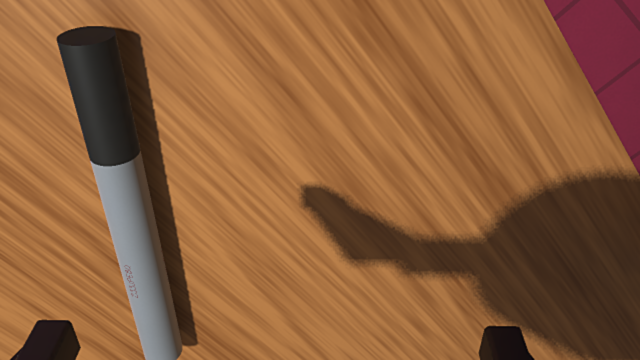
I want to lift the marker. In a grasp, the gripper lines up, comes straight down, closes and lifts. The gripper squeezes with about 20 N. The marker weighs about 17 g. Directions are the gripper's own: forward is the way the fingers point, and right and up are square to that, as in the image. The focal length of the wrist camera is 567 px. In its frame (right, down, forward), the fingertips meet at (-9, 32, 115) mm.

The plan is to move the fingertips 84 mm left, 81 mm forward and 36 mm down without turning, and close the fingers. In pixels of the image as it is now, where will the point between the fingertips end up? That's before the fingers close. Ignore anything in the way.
(66, 221)

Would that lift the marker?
Yes.
